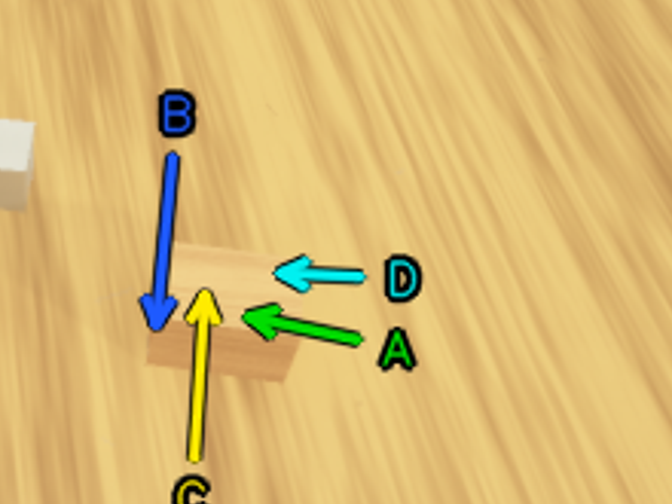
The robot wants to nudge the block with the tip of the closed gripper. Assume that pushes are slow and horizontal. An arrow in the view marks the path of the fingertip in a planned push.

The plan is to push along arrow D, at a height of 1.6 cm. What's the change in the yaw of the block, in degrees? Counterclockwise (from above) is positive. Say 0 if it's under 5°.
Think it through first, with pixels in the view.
The push goes from (360, 276) to (280, 273).
In the view, it goes mostly left.
The center of mass is at (223, 311). Projected to the push's height, it's at (224, 306).
The push's line passes above the center of mass.
Pushing left, above the center of mass, turns it counterclockwise.
Answer: 8
